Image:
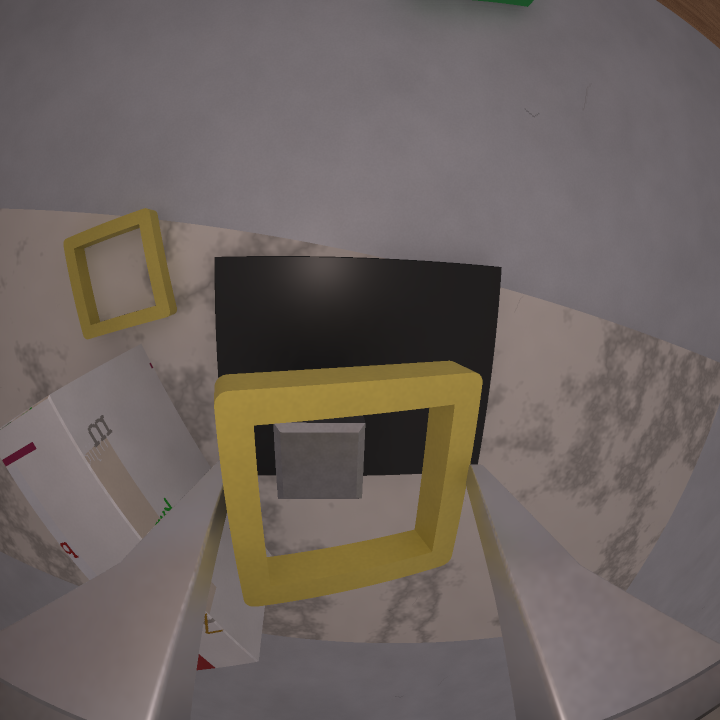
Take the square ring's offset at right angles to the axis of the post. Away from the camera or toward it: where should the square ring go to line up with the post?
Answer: Away from it
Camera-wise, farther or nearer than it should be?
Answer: Nearer
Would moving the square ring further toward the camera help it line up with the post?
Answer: No
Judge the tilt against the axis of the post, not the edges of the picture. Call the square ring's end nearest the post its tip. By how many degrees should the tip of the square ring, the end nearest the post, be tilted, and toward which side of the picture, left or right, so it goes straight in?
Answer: 14° to the right
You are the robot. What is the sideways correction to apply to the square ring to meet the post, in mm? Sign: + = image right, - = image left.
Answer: -5.3 mm
